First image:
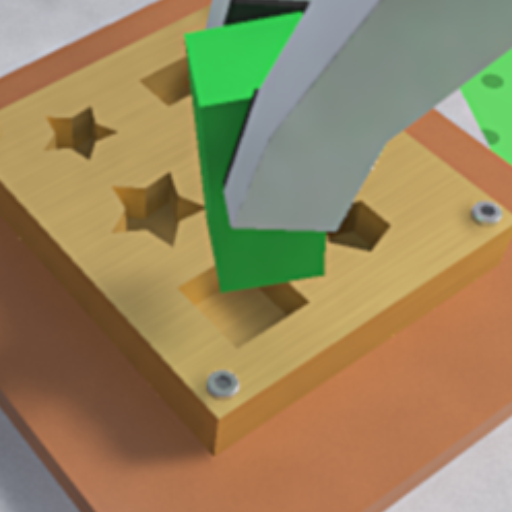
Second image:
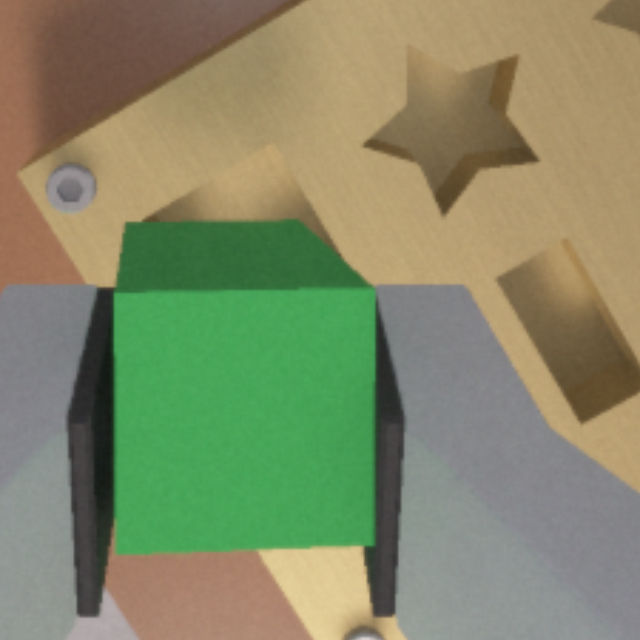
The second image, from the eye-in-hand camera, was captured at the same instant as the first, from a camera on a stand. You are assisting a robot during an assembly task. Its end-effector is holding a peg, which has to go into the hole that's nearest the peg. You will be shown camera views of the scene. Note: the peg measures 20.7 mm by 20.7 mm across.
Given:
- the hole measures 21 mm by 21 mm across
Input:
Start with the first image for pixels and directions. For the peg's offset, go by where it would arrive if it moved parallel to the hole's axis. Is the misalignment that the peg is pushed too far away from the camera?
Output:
No

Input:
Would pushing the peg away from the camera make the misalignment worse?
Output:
No

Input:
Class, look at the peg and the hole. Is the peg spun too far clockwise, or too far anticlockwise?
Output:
clockwise

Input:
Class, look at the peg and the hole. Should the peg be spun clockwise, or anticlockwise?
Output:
anticlockwise

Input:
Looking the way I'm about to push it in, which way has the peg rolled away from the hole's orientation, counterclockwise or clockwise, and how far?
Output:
Clockwise, 31°.

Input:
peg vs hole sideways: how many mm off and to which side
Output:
2.8 mm, right

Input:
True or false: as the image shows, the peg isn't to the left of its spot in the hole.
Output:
True

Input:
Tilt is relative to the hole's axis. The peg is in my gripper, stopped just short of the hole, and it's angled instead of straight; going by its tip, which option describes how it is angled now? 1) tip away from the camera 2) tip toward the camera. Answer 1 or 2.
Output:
2

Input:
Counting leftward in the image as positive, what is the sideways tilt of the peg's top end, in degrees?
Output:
8°
